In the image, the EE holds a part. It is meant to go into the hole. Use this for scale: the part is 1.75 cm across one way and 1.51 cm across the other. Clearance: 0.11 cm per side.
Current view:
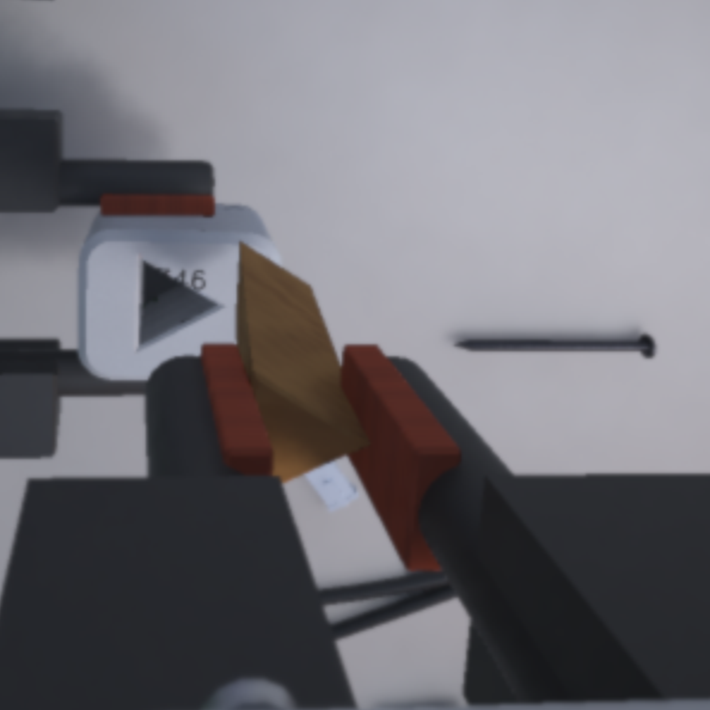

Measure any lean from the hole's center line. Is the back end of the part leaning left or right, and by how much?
Left, 3°

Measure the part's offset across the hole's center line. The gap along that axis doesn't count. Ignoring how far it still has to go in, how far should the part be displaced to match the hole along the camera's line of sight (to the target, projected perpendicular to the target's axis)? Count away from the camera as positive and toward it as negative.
+7 mm

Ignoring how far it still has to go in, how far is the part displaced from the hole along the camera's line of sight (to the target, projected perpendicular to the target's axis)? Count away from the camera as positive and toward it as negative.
-7 mm

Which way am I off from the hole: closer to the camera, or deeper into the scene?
Closer to the camera.

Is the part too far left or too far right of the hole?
right
